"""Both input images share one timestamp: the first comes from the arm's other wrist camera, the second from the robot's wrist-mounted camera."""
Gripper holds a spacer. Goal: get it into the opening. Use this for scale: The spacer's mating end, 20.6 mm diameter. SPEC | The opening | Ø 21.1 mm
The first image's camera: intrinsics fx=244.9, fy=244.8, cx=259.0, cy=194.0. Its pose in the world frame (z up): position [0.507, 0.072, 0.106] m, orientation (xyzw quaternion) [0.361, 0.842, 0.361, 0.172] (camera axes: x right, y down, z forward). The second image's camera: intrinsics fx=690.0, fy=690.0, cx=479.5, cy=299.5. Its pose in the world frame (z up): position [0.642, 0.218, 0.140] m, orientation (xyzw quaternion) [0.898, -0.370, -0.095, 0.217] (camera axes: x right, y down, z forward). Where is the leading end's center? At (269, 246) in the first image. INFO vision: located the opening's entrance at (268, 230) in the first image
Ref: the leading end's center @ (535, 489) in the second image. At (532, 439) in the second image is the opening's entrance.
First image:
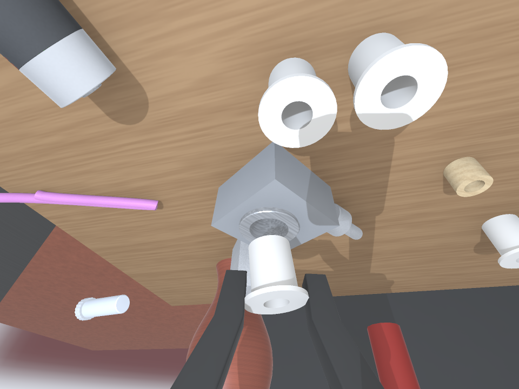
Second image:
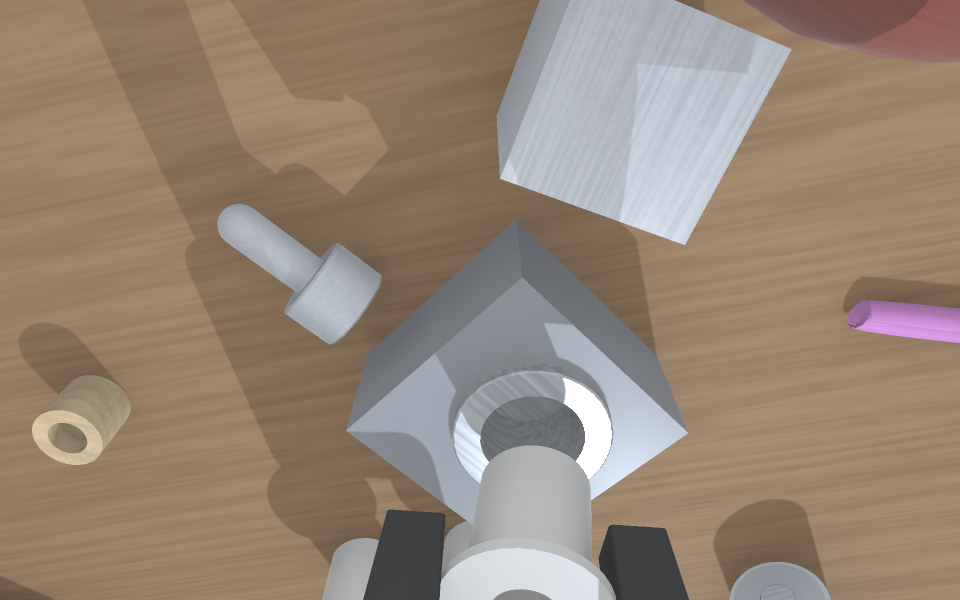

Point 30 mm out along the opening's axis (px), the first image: (268, 285)
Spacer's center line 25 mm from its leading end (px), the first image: (275, 297)
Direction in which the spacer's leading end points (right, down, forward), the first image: [-0.09, -0.73, 0.68]
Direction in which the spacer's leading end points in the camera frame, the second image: [0.13, -0.45, 0.88]
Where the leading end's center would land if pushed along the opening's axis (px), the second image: (531, 449)
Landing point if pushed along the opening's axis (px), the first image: (269, 227)
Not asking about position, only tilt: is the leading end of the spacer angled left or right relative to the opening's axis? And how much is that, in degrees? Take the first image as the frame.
Left, 7°
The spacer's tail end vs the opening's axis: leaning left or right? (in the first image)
Right
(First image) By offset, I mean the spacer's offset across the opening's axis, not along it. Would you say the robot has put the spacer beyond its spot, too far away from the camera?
No
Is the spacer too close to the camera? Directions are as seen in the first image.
Yes.
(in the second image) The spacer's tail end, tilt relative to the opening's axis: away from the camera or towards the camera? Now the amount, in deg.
Towards, 1°
